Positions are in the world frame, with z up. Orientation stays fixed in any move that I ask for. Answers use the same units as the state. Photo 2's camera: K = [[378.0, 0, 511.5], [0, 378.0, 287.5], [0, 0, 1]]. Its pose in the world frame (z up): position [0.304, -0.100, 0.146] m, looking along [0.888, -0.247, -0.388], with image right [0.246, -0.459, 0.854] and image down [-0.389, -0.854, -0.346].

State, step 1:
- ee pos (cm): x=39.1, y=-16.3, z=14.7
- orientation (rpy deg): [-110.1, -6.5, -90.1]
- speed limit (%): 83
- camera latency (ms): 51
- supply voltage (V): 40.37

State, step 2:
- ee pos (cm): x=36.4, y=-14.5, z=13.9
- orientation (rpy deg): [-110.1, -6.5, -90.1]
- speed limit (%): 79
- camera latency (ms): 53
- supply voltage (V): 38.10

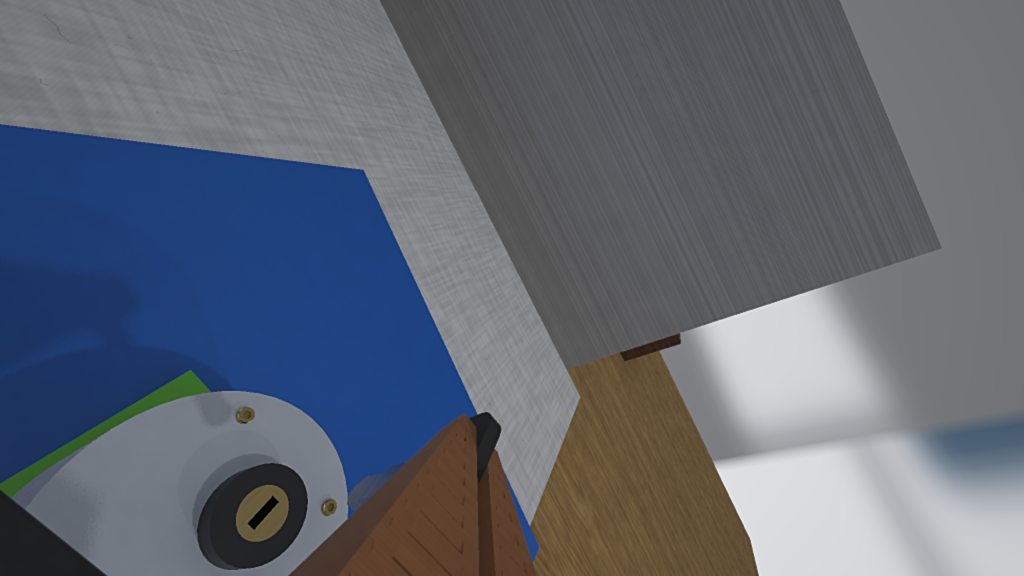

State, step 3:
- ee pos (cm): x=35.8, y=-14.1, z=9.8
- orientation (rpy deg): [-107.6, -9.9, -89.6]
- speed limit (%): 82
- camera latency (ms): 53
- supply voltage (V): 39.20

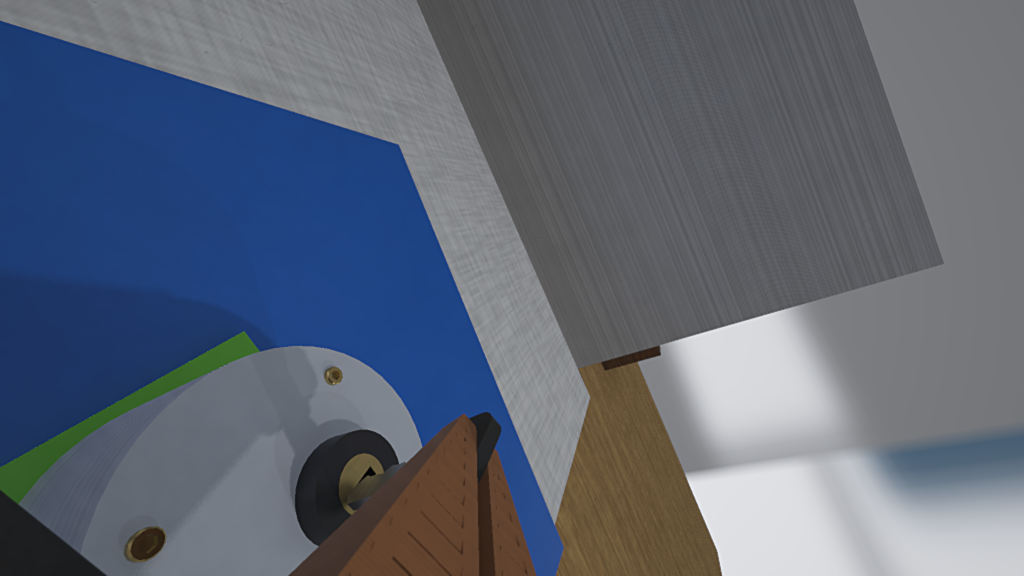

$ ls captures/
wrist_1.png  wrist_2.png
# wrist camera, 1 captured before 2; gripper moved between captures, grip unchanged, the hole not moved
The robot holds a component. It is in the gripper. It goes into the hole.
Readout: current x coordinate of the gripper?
35.8

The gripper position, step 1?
x=39.1, y=-16.3, z=14.7
